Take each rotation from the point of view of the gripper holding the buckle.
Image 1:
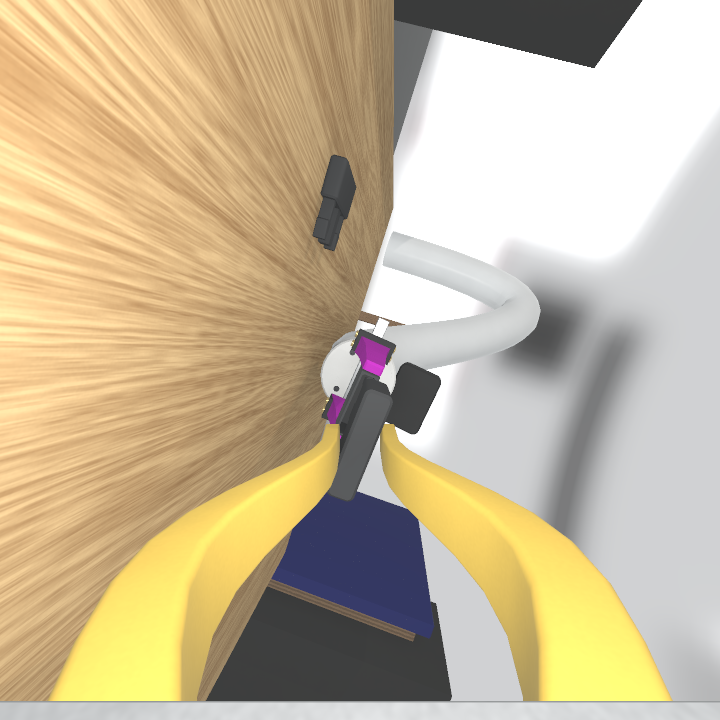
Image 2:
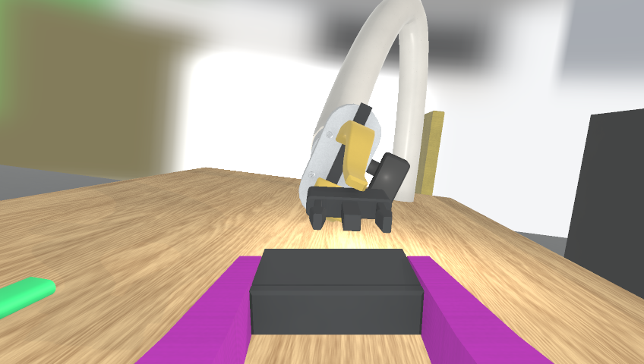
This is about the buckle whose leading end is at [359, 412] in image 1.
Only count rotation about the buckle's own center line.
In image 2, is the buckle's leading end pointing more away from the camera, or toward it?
Toward
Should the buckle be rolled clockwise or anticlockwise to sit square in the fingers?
Anticlockwise
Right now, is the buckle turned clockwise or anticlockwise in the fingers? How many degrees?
Clockwise, 21°
